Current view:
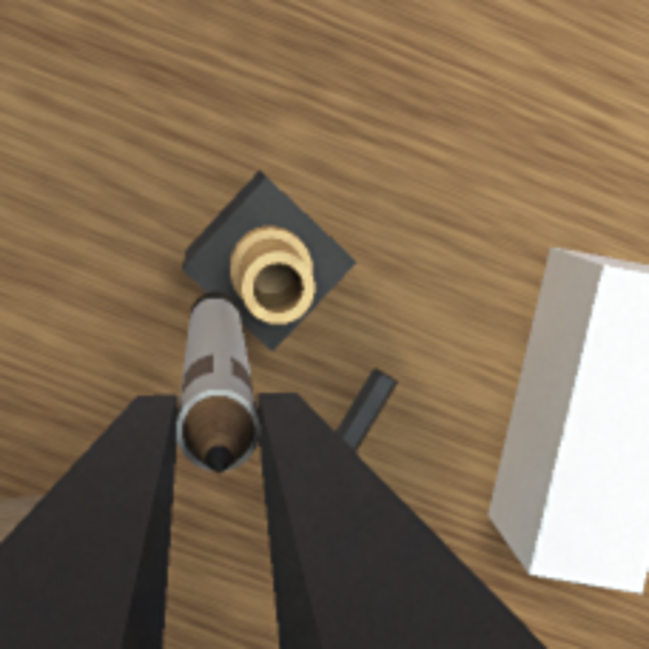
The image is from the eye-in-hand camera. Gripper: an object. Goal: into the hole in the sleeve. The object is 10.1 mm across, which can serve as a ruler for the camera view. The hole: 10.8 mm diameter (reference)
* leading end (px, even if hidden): [214, 315]
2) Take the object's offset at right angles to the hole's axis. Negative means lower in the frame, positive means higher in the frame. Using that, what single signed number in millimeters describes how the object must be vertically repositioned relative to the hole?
+5.3 mm
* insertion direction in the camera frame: [-0.05, -0.18, 0.98]
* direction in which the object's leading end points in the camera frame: [-0.05, -0.15, 0.99]
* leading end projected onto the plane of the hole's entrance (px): [214, 313]
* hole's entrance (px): [278, 288]
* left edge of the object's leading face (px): [195, 315]
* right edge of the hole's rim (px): [303, 287]
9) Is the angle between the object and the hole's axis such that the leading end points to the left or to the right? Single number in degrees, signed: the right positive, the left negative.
-0.2
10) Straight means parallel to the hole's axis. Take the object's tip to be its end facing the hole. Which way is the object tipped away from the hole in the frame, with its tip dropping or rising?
dropping
